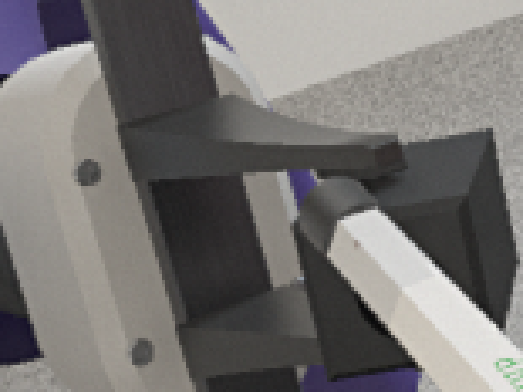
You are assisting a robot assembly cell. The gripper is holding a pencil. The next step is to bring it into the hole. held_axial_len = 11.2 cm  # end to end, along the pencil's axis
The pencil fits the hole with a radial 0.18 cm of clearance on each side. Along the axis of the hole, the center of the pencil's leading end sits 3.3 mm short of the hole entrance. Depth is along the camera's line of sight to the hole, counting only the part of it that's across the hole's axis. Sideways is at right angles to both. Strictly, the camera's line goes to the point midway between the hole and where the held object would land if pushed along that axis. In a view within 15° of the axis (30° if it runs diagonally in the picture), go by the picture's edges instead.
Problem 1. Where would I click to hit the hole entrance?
[404, 294]
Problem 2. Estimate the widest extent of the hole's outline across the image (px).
98 px
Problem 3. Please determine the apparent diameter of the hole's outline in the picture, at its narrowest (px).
92 px
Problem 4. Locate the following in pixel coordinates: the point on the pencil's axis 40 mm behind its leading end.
[463, 351]
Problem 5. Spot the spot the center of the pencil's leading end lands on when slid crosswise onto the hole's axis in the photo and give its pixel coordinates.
[401, 303]
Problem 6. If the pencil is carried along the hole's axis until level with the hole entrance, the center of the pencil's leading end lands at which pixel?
[336, 201]
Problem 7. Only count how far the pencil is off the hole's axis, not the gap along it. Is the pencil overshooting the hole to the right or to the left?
left
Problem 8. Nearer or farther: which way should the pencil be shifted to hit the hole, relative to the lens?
Farther
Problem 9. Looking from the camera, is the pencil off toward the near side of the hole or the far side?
Near side
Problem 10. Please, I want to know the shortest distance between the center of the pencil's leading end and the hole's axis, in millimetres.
15 mm
